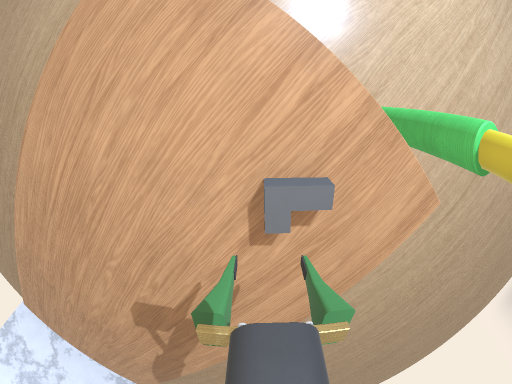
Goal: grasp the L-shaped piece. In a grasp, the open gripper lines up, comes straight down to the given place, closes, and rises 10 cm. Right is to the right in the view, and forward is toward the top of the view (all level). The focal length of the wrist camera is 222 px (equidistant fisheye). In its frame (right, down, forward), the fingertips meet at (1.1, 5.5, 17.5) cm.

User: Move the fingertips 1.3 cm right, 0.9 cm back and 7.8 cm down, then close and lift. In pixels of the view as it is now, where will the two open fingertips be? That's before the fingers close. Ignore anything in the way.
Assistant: (254, 222) and (300, 222)

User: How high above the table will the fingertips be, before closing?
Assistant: 1.7 cm

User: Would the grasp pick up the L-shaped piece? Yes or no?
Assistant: Yes
